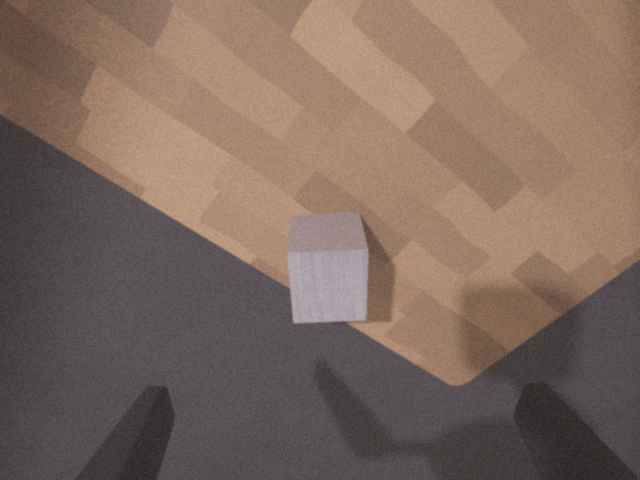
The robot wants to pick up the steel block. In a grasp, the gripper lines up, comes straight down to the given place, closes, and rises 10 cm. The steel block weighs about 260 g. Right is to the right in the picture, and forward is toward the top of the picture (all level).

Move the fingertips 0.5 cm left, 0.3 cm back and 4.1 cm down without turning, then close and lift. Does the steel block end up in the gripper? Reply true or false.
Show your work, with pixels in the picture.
Open fingertips: [191, 316] and [455, 315]
Their height above the table: 3.9 cm
Way in: clear.
Between the pads: nothing. They close 0.8 cm short of it.
Answer: false

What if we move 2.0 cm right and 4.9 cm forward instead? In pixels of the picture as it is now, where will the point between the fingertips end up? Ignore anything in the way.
[438, 262]

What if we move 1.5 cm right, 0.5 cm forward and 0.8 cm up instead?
[404, 413]

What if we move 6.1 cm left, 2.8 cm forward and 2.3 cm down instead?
[146, 279]
